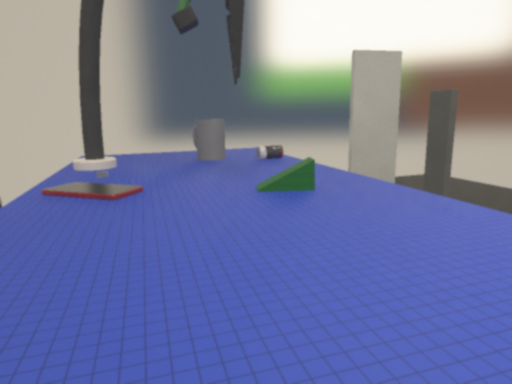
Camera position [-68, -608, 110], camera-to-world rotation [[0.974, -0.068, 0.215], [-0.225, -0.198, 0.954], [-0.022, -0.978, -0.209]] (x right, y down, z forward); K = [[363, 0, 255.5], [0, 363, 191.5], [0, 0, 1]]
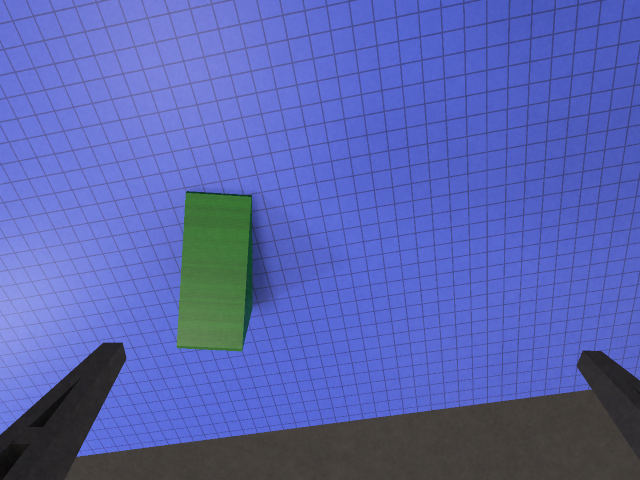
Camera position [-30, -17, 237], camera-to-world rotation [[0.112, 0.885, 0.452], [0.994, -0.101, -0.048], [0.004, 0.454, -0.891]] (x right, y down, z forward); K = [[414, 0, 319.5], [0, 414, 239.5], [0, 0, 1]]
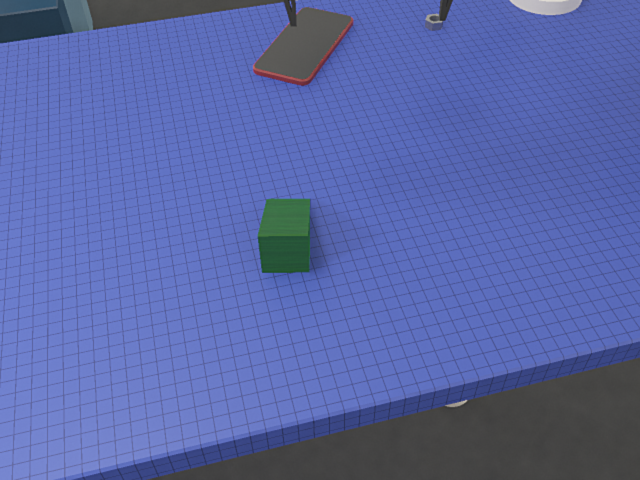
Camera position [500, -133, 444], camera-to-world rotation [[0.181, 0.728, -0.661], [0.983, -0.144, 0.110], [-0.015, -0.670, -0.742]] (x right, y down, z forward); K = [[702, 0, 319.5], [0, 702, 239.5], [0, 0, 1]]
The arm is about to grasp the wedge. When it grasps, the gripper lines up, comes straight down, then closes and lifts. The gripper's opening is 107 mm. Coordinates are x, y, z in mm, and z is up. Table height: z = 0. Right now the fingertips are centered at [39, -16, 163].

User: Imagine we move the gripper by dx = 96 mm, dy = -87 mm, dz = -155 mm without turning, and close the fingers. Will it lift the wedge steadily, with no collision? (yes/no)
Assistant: yes

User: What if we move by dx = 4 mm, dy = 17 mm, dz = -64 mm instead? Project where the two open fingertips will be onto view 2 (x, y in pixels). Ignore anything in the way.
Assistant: [243, 235] and [527, 241]

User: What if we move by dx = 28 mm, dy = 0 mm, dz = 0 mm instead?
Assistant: [159, 432] and [561, 438]
